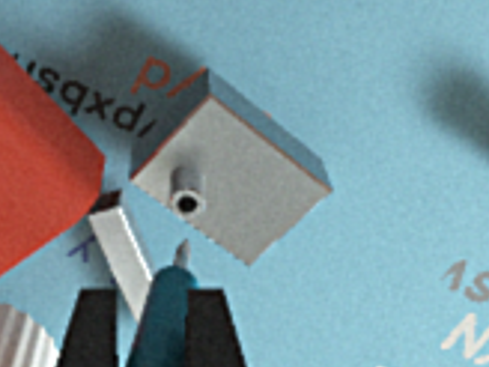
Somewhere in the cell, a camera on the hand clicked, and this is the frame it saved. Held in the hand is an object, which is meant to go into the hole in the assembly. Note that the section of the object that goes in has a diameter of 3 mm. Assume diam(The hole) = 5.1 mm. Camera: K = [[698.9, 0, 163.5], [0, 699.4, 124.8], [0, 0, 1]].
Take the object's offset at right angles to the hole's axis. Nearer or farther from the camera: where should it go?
farther
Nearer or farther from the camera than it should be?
nearer
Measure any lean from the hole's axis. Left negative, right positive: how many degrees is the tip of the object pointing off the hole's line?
8°
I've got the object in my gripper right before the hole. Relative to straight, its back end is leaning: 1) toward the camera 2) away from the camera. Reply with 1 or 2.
1
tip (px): (186, 239)
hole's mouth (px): (187, 204)
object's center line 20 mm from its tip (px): (172, 296)
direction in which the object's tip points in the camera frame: [0.16, -0.35, 0.92]
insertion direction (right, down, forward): [0.02, -0.43, 0.90]
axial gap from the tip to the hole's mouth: 23.9 mm
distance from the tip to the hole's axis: 6.7 mm
